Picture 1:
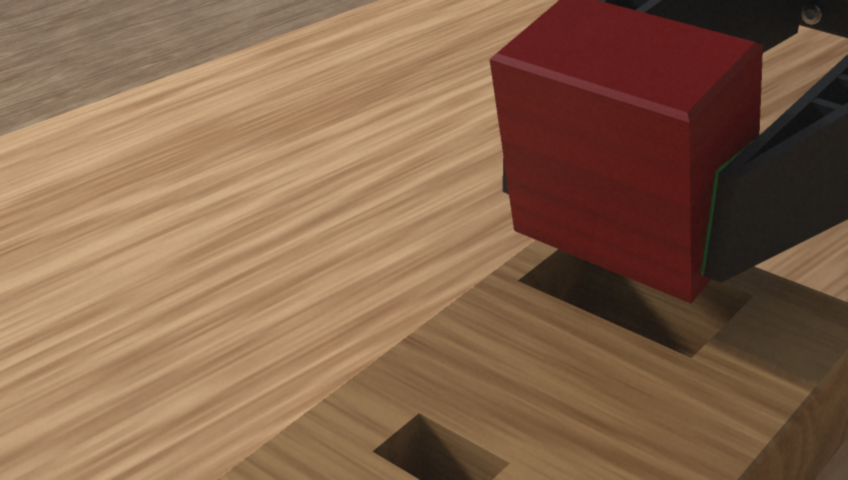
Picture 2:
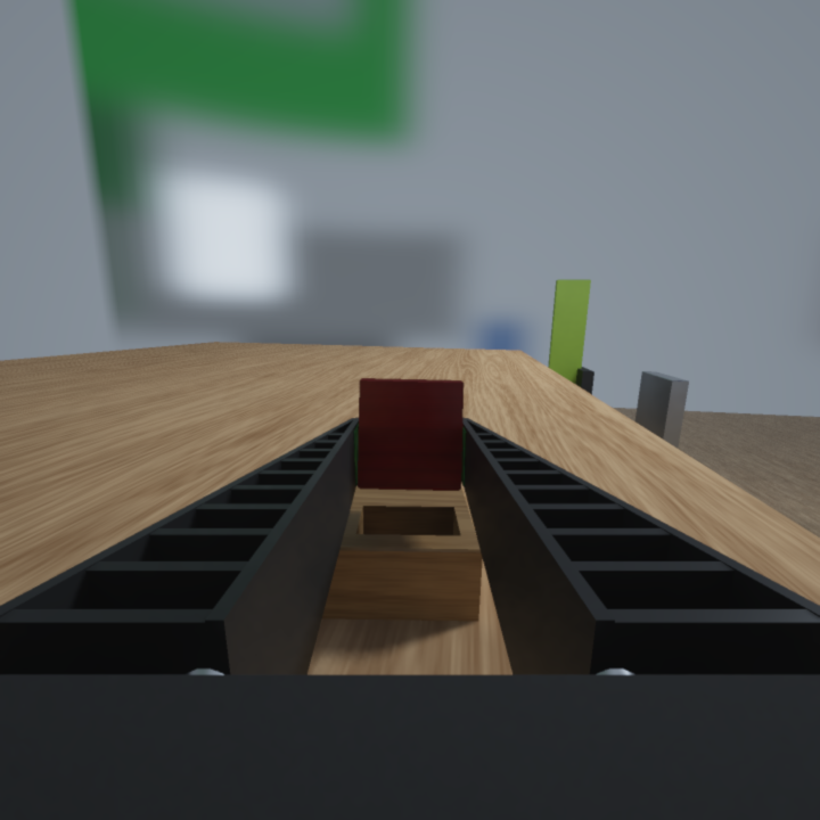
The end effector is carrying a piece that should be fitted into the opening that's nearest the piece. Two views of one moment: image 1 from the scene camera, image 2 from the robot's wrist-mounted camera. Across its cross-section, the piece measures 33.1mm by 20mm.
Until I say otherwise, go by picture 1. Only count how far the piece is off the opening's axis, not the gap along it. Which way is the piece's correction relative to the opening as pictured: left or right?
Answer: Right

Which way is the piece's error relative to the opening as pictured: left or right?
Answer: Left

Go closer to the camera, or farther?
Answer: Farther.

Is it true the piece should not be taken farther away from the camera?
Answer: No

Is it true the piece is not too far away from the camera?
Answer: Yes

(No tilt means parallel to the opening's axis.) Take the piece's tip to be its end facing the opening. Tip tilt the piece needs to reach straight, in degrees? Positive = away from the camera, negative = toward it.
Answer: -9°

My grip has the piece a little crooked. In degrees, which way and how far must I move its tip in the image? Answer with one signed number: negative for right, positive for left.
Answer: 5°

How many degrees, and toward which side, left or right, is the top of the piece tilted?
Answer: 5 degrees, left
